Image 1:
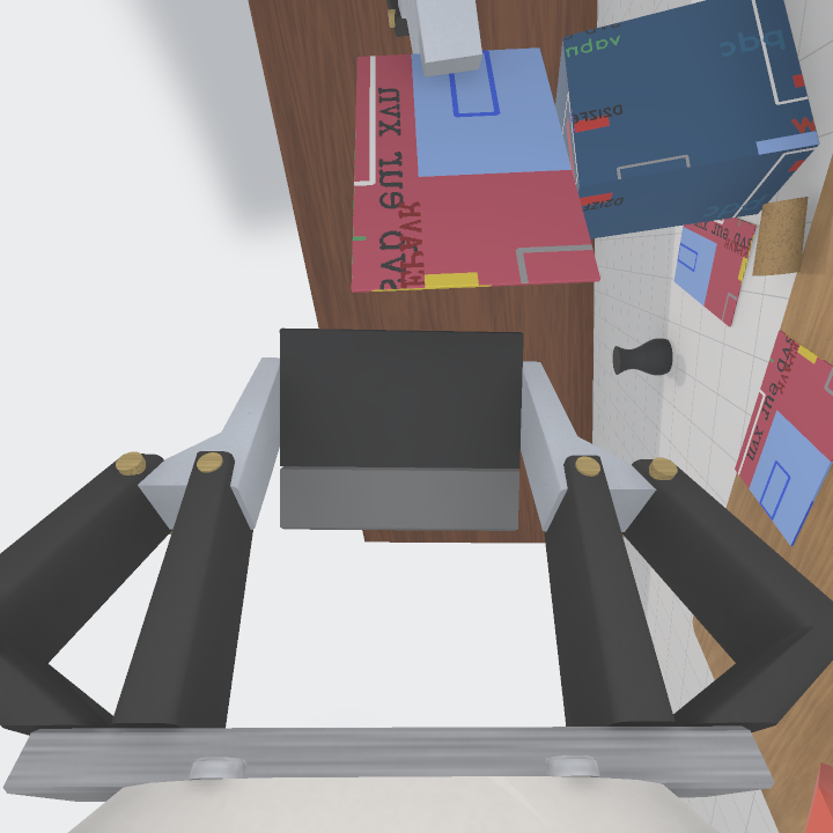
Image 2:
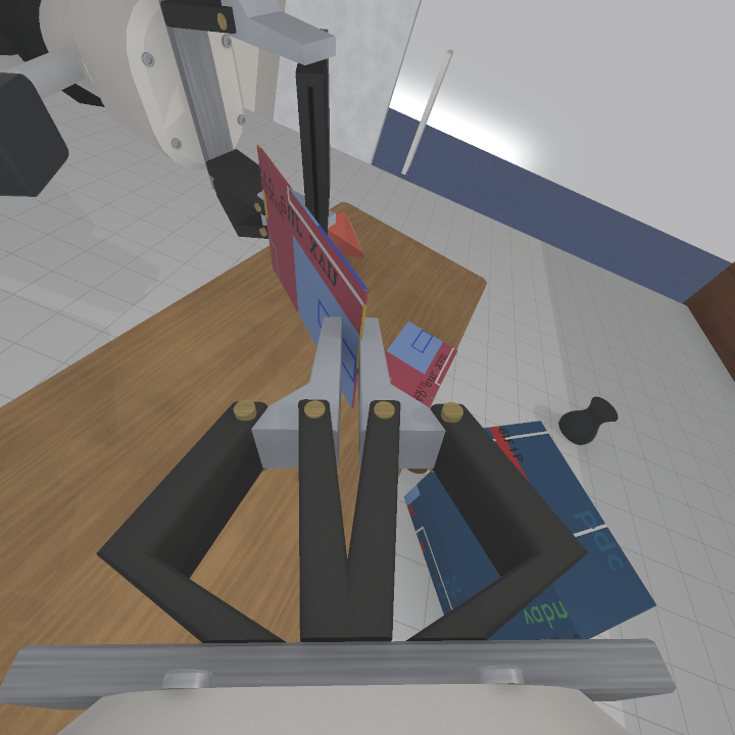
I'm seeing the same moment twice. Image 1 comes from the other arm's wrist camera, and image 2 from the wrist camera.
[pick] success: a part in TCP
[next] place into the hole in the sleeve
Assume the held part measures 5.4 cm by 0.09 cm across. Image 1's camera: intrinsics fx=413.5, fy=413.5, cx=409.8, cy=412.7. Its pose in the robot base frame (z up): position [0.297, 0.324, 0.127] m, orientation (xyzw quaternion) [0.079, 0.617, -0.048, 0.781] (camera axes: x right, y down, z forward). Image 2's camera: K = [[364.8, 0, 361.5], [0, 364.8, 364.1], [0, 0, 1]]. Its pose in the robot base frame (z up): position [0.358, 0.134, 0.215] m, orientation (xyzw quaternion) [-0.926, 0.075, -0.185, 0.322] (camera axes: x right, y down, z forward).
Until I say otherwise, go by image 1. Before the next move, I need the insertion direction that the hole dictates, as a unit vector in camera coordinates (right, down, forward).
[-0.01, 1.00, 0.05]
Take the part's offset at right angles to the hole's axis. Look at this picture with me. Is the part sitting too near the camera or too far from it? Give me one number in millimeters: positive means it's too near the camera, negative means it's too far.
+18.9 mm
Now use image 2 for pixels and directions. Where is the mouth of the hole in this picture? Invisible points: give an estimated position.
(314, 169)
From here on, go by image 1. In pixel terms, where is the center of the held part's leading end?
(475, 286)
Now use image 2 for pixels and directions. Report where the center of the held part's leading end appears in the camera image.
(266, 214)
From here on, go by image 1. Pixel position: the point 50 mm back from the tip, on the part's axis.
(457, 133)
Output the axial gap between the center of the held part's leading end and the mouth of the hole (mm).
7.4 mm
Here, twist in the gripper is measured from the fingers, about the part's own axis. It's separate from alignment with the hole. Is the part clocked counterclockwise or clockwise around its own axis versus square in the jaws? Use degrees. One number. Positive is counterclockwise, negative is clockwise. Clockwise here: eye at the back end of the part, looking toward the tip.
-3
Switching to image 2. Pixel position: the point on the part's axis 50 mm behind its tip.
(312, 287)
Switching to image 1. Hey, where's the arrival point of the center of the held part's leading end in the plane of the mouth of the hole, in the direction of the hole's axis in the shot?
(474, 320)
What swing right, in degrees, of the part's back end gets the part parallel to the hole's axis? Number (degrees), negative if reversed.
4
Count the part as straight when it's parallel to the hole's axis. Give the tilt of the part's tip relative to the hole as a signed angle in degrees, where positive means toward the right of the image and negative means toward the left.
+4°
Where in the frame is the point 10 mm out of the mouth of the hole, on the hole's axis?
(402, 294)
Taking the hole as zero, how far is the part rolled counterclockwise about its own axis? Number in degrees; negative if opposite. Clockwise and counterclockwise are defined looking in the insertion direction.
-2
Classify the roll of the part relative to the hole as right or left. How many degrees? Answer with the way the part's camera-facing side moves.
left, 2 degrees
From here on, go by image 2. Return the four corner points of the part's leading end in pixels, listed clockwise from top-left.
(256, 148), (259, 148), (274, 264), (272, 265)
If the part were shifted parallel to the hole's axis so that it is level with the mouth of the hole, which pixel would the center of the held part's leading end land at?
(268, 204)
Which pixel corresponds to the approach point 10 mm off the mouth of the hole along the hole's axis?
(312, 182)
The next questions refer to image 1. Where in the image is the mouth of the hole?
(402, 332)
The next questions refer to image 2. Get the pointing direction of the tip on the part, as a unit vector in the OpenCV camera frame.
[-0.45, -0.72, 0.52]
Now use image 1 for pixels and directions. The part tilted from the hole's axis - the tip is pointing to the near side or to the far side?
near side
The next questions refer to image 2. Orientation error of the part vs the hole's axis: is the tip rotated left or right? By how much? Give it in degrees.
left, 24 degrees
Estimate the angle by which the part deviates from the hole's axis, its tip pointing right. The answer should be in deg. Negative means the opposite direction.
-24
